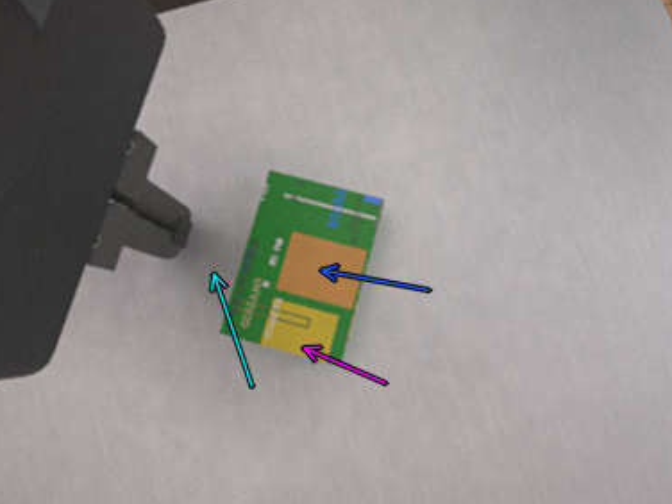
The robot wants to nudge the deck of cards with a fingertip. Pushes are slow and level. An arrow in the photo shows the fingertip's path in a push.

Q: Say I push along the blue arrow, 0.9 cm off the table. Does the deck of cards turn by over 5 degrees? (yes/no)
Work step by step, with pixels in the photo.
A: The push goes from (429, 290) to (321, 270).
In the photo, it goes mostly left.
The center of mass is at (305, 267).
The push's line passes through the center of mass.
Pushing left, through the center of mass, slides it with almost no turn.
Answer: no
